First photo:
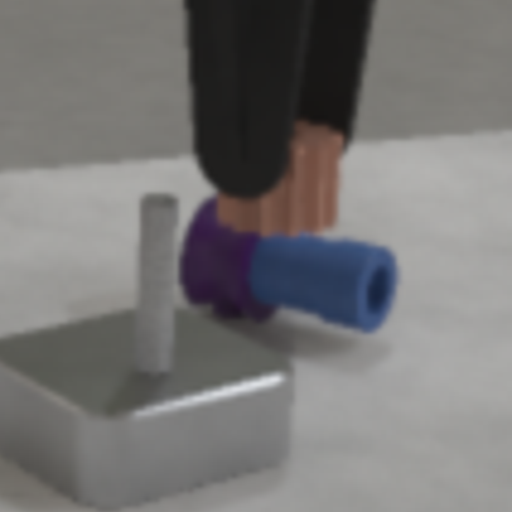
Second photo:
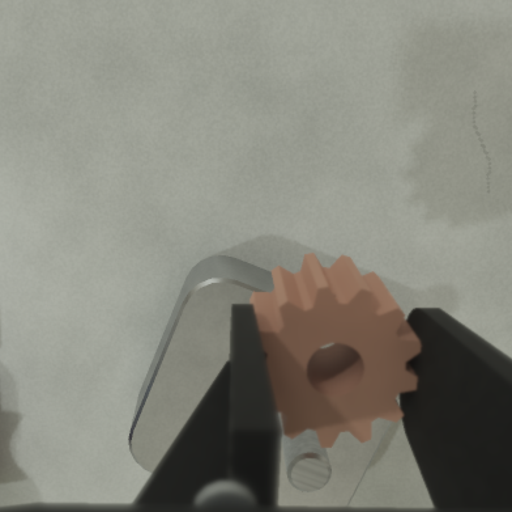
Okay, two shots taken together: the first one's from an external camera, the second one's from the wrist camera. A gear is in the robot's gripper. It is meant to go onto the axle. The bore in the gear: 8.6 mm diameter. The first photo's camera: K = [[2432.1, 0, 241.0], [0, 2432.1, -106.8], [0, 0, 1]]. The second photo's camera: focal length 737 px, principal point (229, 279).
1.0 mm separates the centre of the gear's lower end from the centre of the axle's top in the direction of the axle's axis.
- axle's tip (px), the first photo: (159, 197)
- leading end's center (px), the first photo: (277, 218)
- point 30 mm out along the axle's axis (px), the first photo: (164, 64)
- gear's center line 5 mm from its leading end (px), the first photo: (278, 196)
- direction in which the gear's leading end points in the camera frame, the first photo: [-0.04, 0.99, 0.16]
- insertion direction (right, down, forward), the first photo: [-0.04, 0.98, 0.17]
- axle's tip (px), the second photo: (309, 474)
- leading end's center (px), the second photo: (319, 325)
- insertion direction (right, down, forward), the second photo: [-0.01, -0.29, 0.96]
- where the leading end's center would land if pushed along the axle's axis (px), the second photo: (319, 323)
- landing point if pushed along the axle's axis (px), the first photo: (276, 223)

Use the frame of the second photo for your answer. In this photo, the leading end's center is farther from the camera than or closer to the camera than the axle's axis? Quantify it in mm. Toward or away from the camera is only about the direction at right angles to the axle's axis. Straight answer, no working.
29 mm closer

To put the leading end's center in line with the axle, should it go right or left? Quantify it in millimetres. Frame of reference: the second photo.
9 mm left

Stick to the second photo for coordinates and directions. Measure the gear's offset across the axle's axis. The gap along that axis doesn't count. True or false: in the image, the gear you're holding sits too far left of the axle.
False
